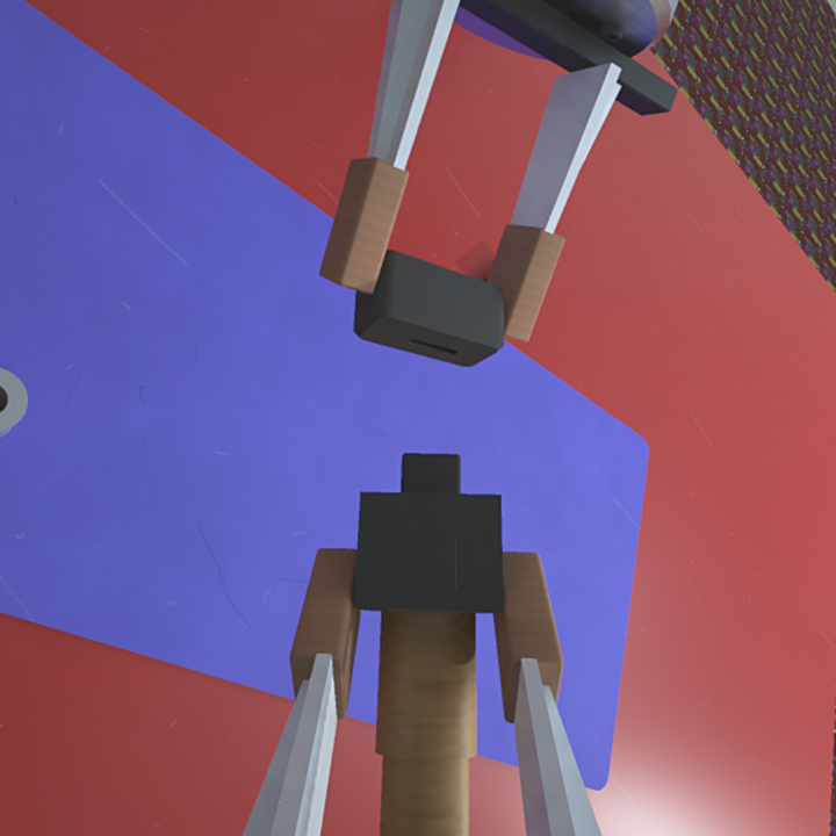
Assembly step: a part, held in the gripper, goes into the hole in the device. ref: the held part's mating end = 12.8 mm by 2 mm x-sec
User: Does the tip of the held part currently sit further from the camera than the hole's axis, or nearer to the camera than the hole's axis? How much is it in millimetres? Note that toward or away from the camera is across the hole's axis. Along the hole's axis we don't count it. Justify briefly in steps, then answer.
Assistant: Leading end at (431, 454), hole at (433, 347)
Gap along the axis ≈ 28.1 mm
Pushed straight in, it lands at (433, 337)
Its miss has a component of 9.5 px nearer to the camera
Scale that way ≈ 1.84 px/mm
Offset = 9.5 / 1.84 = 5.2 mm
Final answer: Nearer, 5.2 mm
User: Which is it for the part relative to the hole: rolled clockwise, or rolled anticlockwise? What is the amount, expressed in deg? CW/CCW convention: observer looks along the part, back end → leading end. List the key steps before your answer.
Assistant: Across its leading end, its midline runs from (403, 453) to (458, 455)
Matched to the hole, that would run from (407, 450) to (454, 458)
So it's rolled about 31° anticlockwise
Final answer: Anticlockwise, 31°
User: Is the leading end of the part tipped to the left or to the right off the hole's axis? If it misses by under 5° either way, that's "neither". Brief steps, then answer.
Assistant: Leading end at (431, 454)
50 mm back along its center line: (426, 707)
If it were straight, that would be at (426, 707)
The difference has a component of 0.0 px to the left
At about 5.24 px/mm, that's 0.0 / 5.24 = 0.0 mm
Its back end leans asin(0.0 / 50) = 0° that way
Final answer: neither
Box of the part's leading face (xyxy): [403, 452, 458, 456]
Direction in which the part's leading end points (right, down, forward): [0.02, -0.95, 0.32]
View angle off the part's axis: 75°
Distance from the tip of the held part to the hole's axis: 5.1 mm
